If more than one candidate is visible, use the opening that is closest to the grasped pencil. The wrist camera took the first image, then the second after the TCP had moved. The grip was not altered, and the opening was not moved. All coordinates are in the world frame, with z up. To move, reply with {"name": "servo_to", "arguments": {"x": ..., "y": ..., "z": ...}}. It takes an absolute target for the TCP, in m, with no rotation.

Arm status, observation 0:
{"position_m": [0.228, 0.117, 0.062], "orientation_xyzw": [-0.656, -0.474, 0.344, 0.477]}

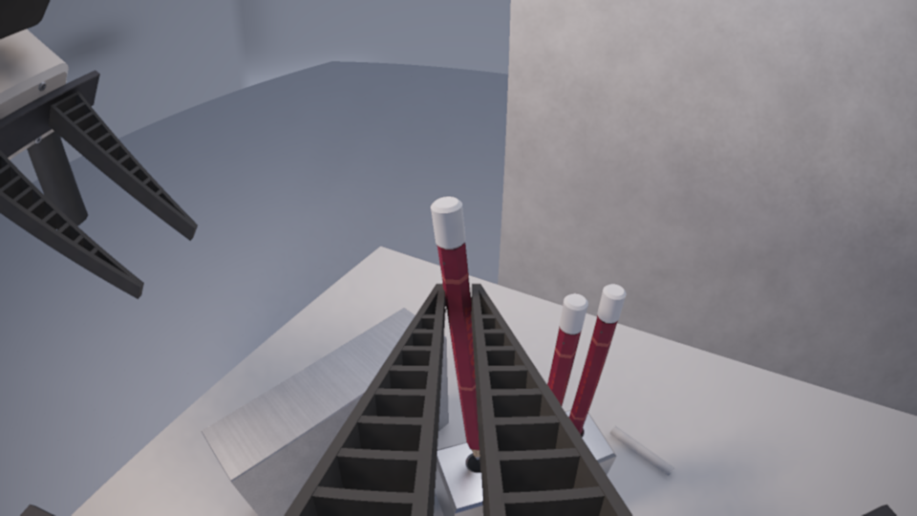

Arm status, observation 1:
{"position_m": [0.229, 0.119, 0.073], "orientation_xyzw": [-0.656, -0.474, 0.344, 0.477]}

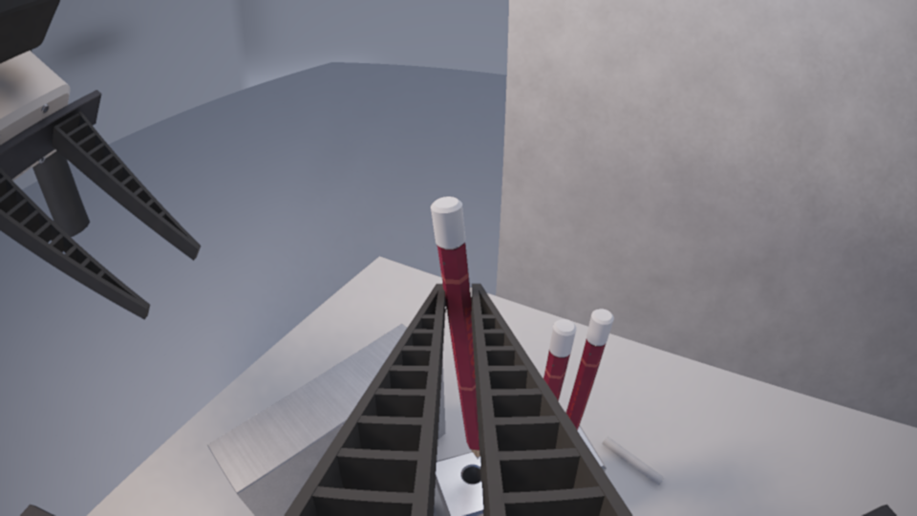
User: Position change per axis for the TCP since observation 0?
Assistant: [0.001, 0.002, 0.011]

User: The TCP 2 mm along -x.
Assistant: {"name": "servo_to", "arguments": {"x": 0.227, "y": 0.119, "z": 0.073}}
